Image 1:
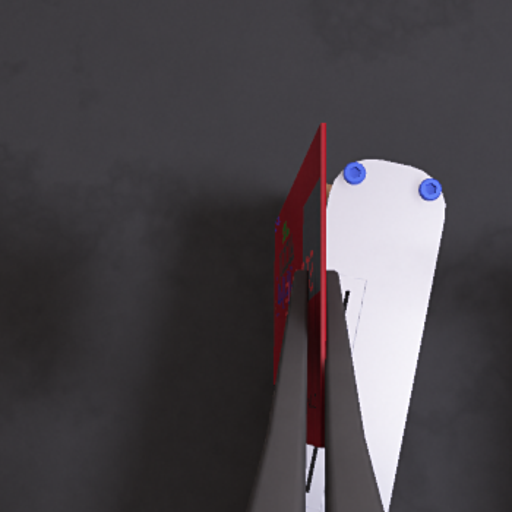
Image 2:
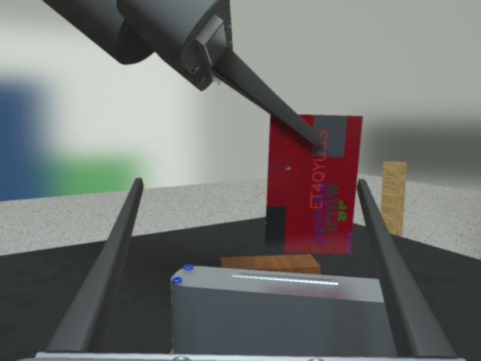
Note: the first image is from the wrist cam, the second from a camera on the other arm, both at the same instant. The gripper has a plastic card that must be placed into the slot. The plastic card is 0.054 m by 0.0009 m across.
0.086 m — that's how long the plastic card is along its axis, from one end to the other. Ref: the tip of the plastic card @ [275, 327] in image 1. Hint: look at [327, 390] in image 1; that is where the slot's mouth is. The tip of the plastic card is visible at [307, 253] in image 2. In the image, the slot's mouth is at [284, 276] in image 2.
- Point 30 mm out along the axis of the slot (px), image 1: [337, 390]
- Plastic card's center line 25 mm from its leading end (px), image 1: [285, 317]
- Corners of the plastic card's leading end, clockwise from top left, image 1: [274, 229], [278, 229], [276, 429], [273, 429]
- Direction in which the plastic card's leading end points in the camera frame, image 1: [-0.11, 0.15, 0.98]
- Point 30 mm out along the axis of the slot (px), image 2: [285, 227]
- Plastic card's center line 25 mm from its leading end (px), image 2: [309, 214]
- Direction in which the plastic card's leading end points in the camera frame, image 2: [-0.03, 0.98, 0.22]
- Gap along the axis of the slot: 9.8 mm
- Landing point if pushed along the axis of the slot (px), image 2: [306, 267]
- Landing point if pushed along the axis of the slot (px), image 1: [275, 329]
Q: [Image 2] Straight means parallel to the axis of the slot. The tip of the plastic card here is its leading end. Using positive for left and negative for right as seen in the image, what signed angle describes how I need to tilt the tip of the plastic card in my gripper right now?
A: -2°
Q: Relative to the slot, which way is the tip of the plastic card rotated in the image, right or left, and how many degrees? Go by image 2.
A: Left, 2 degrees
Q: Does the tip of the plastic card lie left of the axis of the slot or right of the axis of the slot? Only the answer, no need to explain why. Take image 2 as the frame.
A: Right
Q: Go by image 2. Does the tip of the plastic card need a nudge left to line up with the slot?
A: Yes
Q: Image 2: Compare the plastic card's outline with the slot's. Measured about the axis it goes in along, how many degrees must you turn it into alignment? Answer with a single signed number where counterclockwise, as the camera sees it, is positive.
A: -11 degrees
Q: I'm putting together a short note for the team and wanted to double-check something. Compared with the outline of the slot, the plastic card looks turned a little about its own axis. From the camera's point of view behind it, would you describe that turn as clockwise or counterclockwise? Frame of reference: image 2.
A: Counterclockwise
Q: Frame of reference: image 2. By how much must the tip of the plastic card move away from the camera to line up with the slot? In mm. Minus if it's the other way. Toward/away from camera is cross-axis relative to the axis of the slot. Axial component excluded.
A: -16.2
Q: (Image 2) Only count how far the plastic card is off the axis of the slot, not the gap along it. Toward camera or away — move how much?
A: 16.2 mm toward the camera.
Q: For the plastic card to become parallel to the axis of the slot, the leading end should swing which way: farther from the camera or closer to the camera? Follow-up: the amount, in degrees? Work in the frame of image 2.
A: 4° closer
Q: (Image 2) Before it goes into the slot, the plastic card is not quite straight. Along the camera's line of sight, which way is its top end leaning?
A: Toward the camera
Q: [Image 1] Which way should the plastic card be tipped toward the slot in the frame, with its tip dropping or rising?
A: rising
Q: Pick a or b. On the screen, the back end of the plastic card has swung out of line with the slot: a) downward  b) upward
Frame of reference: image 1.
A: b
